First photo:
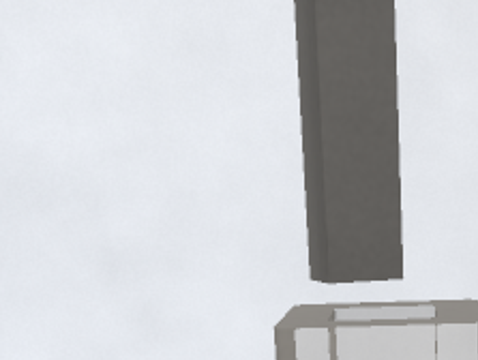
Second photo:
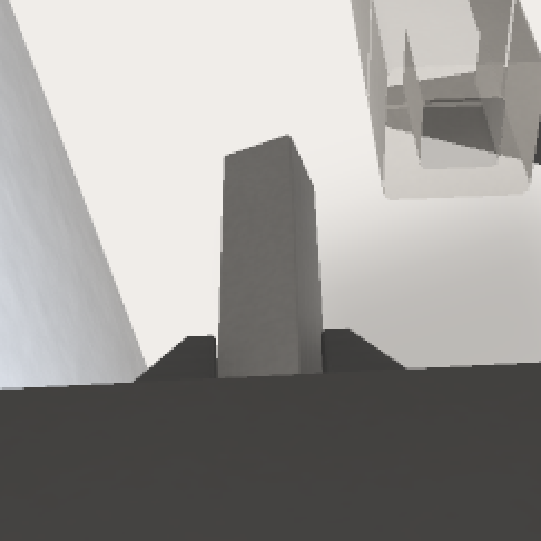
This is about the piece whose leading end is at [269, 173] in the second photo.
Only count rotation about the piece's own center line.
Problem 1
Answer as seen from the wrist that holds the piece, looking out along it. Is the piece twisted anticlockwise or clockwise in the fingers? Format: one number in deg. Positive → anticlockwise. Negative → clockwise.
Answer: 20
